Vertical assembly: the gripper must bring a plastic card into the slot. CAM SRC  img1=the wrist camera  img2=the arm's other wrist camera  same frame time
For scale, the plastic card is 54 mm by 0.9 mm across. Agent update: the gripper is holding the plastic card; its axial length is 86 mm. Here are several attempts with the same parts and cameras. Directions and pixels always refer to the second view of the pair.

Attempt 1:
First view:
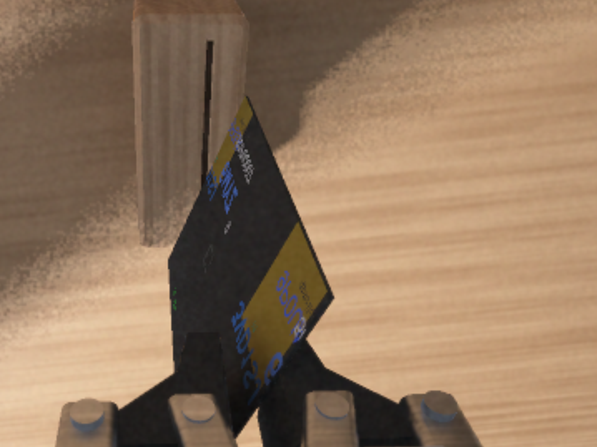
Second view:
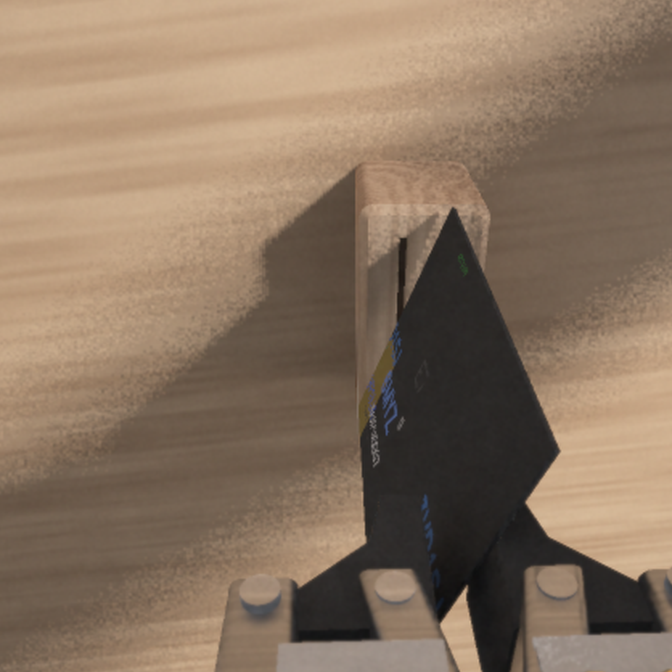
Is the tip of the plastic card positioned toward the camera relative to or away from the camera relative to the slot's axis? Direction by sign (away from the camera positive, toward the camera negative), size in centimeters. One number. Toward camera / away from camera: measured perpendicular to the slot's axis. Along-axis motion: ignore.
-1.01
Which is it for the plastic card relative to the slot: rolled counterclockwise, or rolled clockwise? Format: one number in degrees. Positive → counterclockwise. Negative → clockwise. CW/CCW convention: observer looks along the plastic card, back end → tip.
-21
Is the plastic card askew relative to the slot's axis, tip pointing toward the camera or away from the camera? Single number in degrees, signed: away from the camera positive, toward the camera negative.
0
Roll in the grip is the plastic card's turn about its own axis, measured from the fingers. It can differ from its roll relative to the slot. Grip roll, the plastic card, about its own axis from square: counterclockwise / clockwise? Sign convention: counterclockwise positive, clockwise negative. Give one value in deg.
-21
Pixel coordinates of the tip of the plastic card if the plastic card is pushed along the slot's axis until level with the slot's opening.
(401, 308)
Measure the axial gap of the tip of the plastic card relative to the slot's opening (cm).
0.36 cm

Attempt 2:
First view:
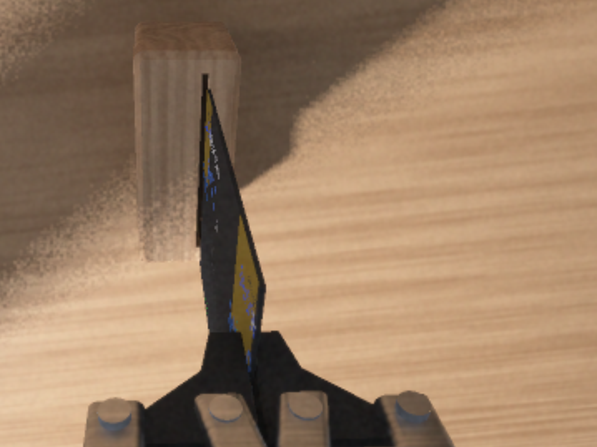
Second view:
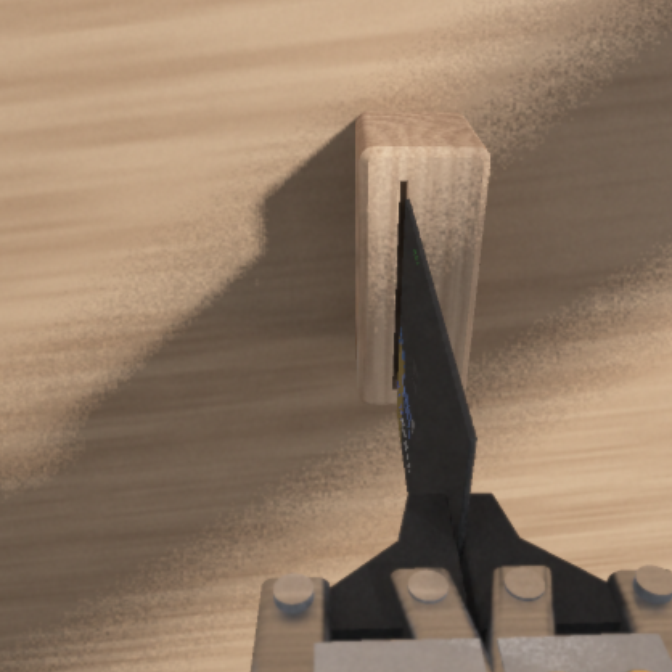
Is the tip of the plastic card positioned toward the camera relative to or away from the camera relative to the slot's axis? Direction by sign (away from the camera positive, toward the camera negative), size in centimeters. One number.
0.00
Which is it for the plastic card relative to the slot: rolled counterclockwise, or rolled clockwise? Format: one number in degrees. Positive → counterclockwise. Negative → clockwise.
0
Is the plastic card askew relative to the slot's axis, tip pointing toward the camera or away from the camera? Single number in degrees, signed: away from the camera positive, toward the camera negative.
0
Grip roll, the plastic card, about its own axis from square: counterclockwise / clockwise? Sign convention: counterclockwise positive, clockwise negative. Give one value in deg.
0
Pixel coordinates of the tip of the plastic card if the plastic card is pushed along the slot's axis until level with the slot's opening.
(399, 296)
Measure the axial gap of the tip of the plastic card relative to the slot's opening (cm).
1.06 cm

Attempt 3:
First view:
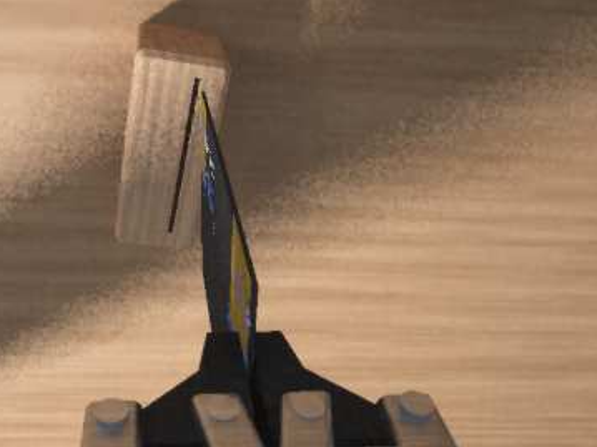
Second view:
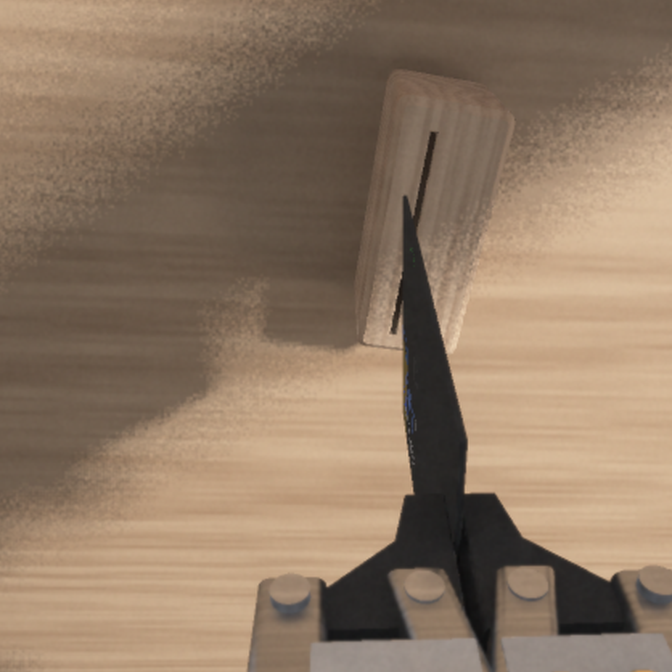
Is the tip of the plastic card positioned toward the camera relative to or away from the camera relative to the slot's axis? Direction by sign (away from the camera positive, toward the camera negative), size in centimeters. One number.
0.44
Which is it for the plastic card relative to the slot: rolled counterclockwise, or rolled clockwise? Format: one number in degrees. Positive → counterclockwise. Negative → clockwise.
11
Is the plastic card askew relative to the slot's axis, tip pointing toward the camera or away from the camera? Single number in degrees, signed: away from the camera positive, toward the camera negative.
0
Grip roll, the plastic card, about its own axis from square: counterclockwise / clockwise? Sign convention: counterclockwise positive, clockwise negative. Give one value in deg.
2
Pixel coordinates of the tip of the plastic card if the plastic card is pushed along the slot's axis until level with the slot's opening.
(395, 262)
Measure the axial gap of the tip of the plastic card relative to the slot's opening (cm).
2.97 cm

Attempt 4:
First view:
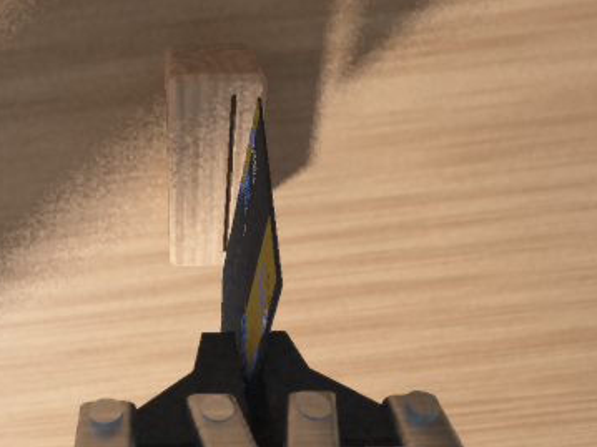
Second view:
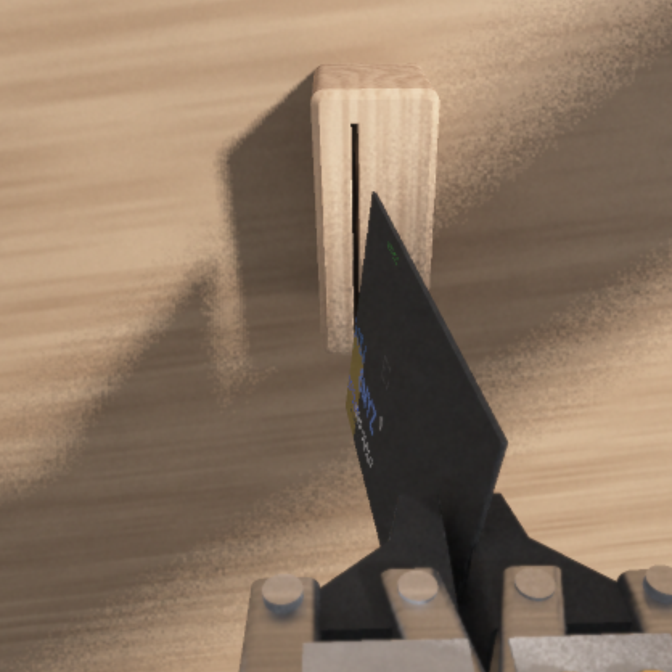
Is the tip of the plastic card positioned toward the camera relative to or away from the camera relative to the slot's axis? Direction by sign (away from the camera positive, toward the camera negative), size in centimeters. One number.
0.75
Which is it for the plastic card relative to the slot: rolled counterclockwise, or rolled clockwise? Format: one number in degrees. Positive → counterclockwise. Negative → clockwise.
-7
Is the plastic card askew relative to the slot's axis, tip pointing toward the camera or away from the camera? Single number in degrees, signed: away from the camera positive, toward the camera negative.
-2
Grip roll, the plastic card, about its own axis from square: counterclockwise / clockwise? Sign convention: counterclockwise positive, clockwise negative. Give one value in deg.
-6
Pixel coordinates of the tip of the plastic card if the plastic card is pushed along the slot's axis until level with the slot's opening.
(356, 269)
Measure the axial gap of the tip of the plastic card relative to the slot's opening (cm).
2.29 cm
